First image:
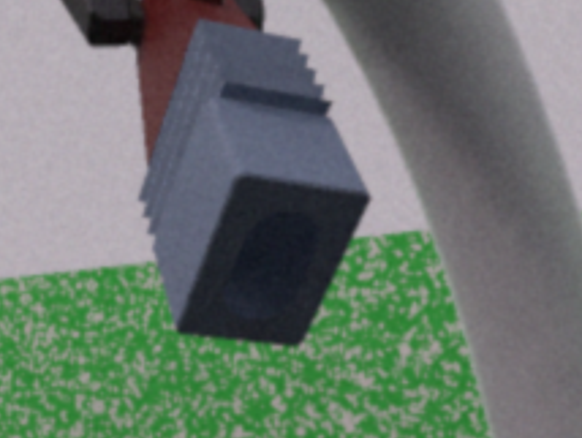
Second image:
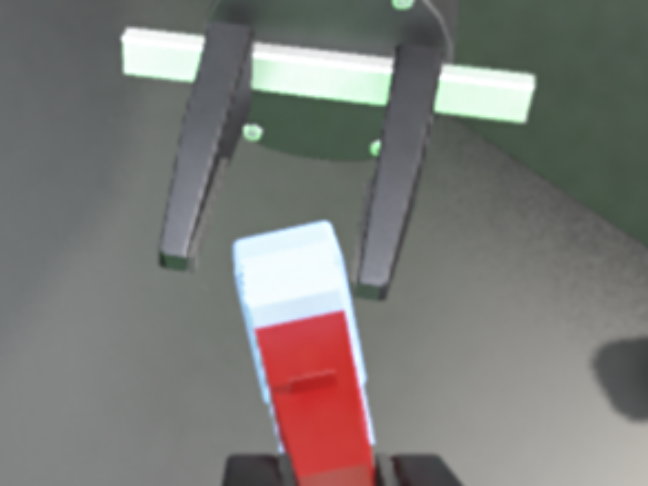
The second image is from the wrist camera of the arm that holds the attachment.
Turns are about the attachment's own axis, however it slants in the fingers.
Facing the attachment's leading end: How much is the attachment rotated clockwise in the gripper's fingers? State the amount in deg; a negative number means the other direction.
13
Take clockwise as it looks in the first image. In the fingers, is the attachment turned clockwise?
Yes
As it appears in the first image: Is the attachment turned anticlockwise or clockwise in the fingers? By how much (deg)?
Clockwise, 13 degrees
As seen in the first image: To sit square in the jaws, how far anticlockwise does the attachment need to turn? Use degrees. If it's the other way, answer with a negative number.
13
